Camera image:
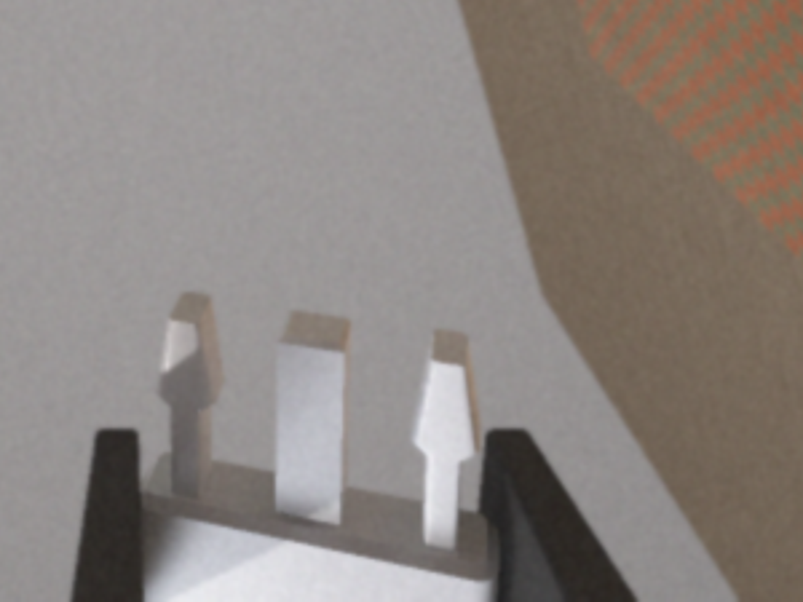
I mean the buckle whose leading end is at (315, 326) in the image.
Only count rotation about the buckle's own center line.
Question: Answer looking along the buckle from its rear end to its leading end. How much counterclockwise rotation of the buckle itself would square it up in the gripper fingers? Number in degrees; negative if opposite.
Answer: -19
